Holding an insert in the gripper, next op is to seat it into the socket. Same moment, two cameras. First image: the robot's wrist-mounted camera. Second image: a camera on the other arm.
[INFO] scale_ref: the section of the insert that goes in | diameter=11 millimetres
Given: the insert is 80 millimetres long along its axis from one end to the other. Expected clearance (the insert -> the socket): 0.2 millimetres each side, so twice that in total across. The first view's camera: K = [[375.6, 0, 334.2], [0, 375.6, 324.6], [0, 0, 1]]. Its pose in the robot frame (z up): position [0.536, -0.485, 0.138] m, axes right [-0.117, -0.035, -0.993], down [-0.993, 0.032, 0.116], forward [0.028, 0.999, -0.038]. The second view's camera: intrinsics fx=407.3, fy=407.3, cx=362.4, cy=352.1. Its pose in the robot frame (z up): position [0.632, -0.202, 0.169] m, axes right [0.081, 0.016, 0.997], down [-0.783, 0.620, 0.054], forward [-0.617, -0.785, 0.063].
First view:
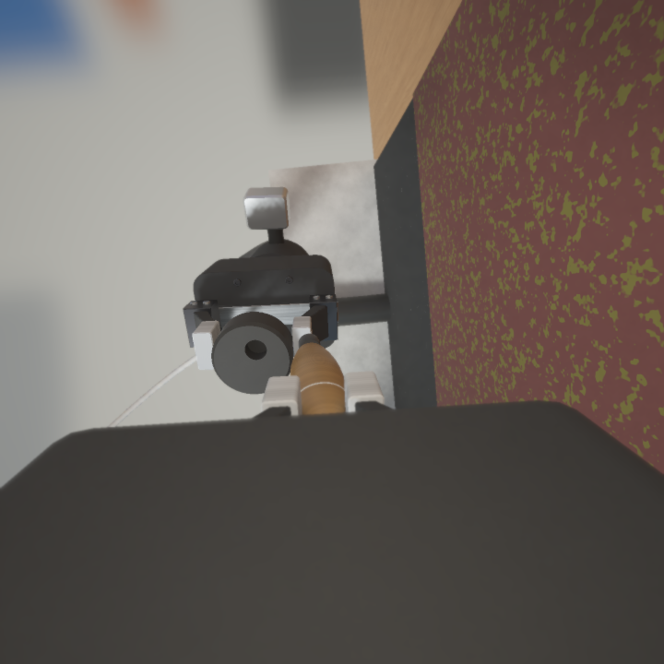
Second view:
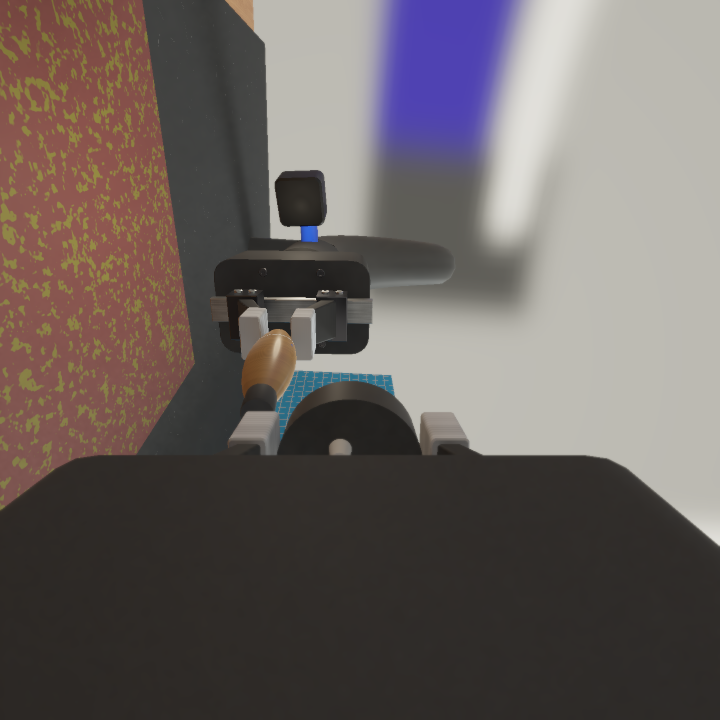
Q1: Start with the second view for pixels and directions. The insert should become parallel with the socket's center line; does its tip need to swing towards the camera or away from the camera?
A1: towards
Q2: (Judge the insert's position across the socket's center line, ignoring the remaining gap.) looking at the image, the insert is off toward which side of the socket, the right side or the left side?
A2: the left side
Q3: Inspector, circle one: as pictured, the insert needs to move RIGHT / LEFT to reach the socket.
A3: Right
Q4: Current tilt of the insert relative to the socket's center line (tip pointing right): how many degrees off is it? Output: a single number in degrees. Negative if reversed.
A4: +7
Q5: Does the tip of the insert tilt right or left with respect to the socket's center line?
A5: right
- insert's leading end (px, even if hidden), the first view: [308, 343]
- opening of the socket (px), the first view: [255, 350]
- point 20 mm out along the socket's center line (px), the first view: [249, 368]
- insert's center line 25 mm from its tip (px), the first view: [312, 360]
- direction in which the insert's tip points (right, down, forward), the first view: [-0.14, -0.26, 0.95]
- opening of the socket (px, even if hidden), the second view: [342, 423]
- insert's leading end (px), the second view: [257, 413]
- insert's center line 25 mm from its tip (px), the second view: [265, 381]
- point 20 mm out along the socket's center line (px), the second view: [343, 399]
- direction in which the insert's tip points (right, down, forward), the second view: [0.11, 0.36, -0.93]
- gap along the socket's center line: 1.3 mm
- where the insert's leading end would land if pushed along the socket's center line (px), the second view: [256, 415]
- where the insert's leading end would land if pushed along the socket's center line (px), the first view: [308, 342]
